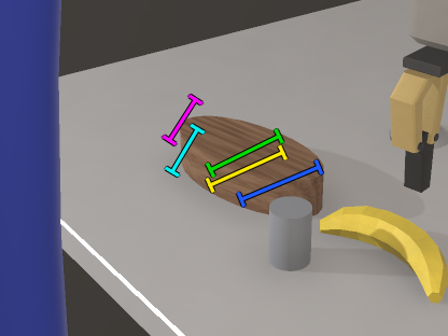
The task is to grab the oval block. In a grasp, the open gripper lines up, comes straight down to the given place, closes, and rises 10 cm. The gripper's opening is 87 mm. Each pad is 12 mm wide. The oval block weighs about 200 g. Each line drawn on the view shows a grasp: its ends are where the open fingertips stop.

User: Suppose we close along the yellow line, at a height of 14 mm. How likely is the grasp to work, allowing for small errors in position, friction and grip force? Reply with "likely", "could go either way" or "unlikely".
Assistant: likely
